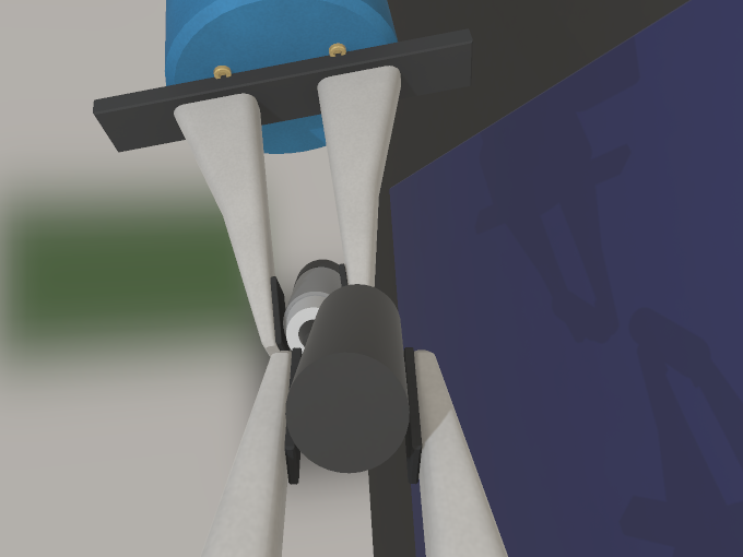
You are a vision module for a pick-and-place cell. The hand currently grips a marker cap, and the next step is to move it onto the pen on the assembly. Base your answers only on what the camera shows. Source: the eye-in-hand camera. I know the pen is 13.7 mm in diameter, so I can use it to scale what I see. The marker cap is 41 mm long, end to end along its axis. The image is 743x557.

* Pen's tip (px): [312, 341]
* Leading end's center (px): [357, 325]
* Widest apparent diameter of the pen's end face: 19 px
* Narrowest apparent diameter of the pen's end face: 18 px
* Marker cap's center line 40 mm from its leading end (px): [347, 410]
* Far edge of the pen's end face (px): [311, 351]
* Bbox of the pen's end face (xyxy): [302, 332, 321, 351]
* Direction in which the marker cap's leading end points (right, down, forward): [0.04, -0.07, 1.00]
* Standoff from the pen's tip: 18.6 mm
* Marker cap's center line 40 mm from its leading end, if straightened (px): [360, 411]
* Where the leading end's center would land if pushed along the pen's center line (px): [357, 301]
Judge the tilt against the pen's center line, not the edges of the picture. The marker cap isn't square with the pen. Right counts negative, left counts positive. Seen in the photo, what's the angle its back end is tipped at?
2°
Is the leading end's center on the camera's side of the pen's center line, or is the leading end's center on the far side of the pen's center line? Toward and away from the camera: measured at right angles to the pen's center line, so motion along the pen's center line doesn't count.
Camera's side
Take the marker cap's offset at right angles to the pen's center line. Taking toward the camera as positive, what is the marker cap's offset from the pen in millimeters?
9.7 mm
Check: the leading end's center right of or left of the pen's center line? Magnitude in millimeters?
Right, 8.9 mm
